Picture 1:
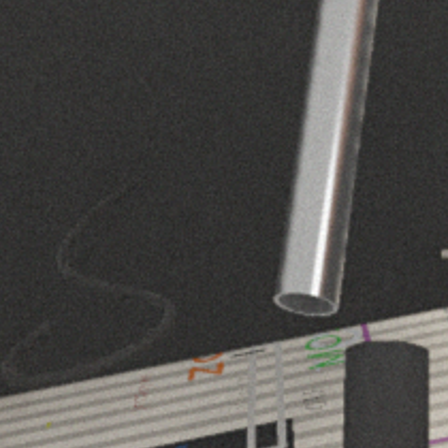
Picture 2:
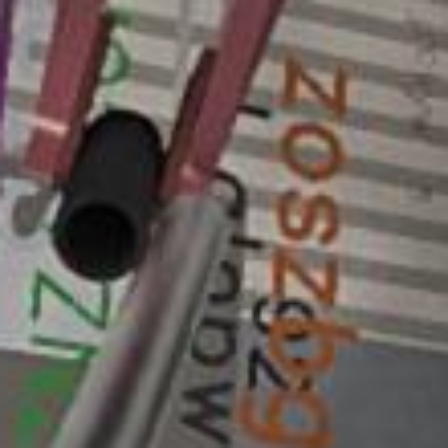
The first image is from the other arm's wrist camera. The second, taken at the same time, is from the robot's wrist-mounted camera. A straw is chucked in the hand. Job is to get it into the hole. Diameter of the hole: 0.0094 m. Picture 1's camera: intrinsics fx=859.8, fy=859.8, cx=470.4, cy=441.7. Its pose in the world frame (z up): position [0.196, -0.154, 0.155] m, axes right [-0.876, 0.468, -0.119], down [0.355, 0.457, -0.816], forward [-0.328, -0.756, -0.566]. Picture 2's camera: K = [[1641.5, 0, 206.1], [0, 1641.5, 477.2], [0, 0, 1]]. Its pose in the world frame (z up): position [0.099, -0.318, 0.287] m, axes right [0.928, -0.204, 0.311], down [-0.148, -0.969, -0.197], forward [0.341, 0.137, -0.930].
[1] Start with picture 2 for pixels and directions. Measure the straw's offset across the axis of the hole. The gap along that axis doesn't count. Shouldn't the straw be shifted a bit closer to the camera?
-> No
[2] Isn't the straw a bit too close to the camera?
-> Yes
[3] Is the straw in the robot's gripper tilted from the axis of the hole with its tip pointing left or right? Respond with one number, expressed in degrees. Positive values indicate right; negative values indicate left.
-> 5.7
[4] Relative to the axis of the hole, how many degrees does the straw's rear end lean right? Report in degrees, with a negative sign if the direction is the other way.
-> -5.7
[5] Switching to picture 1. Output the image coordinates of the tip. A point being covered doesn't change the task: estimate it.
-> [306, 304]
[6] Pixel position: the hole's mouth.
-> [387, 352]
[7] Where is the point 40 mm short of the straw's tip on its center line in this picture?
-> [342, 44]
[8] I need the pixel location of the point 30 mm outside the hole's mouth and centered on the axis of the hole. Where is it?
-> [390, 158]
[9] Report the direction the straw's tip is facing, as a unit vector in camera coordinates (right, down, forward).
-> [-0.09, 0.97, -0.20]
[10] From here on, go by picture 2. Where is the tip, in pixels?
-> [195, 226]
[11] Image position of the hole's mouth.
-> [99, 237]
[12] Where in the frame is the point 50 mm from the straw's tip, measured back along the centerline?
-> [120, 408]
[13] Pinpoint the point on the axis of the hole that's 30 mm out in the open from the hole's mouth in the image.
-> [74, 336]
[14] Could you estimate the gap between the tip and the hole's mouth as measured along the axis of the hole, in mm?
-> 4.8 mm
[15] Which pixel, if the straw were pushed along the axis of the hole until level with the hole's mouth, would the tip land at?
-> [197, 212]
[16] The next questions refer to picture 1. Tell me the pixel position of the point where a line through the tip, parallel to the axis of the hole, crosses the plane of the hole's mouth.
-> [305, 337]
